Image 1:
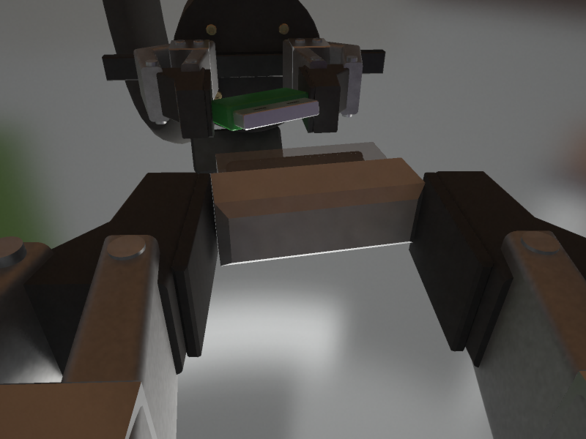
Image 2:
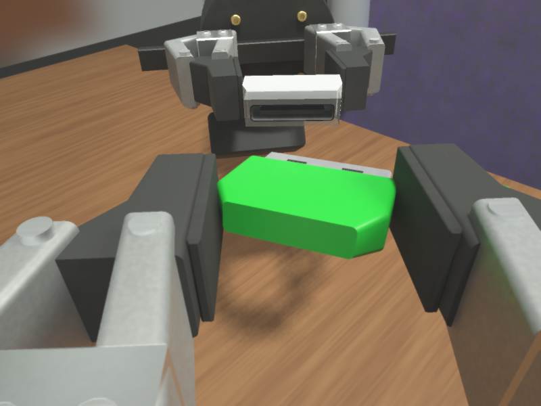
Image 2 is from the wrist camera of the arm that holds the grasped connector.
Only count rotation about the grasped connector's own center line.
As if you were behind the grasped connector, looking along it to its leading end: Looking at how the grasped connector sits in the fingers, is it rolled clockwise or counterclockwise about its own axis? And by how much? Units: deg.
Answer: 4° clockwise
